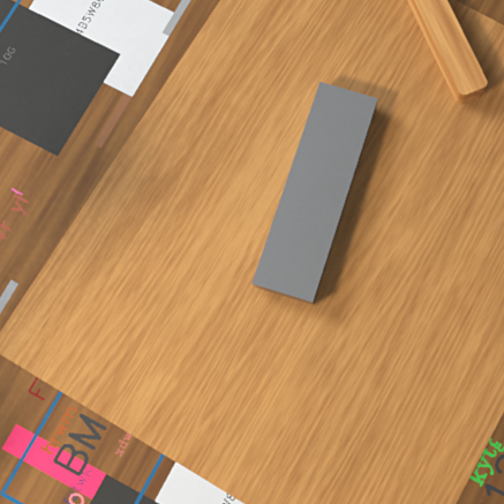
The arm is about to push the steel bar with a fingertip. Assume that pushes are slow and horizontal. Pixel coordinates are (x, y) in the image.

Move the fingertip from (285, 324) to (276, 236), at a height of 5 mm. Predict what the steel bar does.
It slides, and turns clockwise by about 15° (seen from above).

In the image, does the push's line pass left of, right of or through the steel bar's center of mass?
Left of it

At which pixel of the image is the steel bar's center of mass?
(316, 191)
